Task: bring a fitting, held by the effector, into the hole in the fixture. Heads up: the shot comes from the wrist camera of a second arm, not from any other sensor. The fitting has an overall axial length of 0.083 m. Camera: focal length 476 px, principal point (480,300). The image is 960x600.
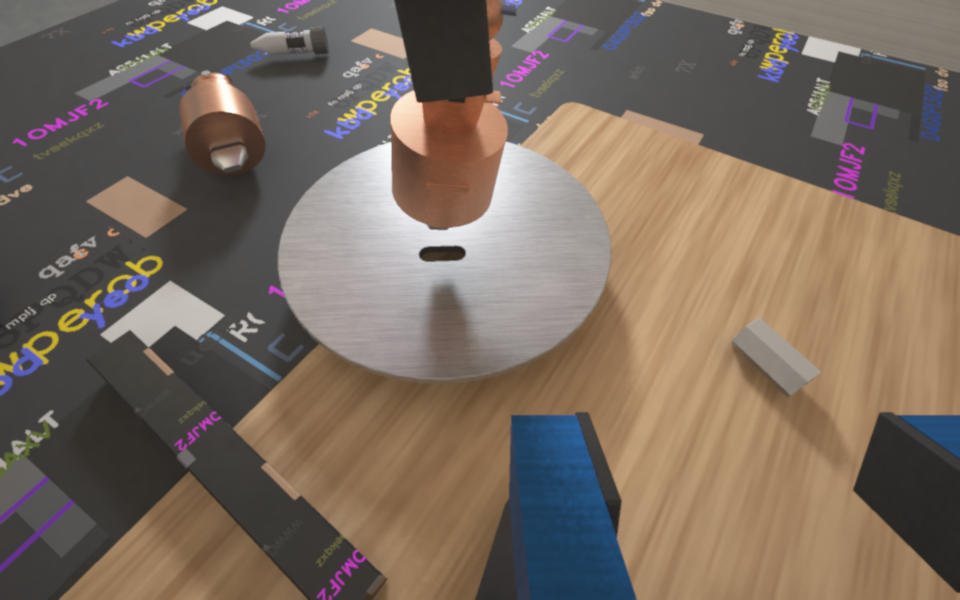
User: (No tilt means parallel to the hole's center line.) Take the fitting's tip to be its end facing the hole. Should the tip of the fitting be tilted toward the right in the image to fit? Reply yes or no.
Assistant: yes

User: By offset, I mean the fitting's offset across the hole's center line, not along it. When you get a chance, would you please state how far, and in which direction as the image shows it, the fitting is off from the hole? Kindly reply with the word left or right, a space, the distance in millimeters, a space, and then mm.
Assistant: left 1 mm

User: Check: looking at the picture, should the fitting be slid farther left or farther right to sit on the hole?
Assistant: Farther right

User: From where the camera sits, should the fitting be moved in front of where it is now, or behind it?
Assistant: in front

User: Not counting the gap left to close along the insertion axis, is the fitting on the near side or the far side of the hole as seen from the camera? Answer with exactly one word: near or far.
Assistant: far

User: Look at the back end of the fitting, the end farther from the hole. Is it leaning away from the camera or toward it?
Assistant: Toward it

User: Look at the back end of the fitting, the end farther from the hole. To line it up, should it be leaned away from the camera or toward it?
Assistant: Away
